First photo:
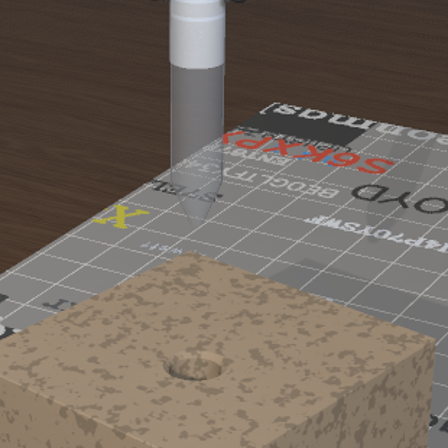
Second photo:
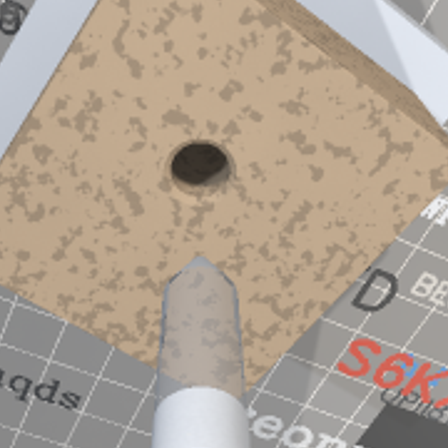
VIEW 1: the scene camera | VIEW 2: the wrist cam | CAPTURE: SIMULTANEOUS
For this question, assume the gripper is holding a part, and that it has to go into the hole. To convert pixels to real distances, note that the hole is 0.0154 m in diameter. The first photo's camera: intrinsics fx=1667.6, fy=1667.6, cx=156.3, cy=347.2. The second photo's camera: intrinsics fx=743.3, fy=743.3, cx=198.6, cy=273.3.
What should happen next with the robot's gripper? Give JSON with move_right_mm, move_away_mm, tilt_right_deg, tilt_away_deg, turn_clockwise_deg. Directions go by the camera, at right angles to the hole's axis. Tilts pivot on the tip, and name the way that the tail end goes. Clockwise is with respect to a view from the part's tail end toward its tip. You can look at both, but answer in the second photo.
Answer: {"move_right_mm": 0.0, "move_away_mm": -0.3, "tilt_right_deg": 0, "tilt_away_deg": 0, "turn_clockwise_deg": 0}
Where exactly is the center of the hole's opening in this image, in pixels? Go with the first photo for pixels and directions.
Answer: (195, 365)
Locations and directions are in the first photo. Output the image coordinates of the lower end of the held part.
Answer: (196, 223)
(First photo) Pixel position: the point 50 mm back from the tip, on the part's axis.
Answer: (197, 48)
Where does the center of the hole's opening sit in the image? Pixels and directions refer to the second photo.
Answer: (200, 173)
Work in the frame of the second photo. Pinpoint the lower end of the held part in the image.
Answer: (200, 263)
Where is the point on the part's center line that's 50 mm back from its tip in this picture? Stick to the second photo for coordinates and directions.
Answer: (200, 438)
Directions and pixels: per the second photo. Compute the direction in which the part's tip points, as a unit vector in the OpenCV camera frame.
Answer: [0.00, -0.53, 0.85]
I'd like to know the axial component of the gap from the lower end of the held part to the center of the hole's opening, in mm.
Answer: 44 mm
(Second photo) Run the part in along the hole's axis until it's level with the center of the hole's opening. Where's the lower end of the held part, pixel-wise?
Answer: (200, 174)
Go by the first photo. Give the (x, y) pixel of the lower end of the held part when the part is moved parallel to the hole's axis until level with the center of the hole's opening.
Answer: (195, 364)
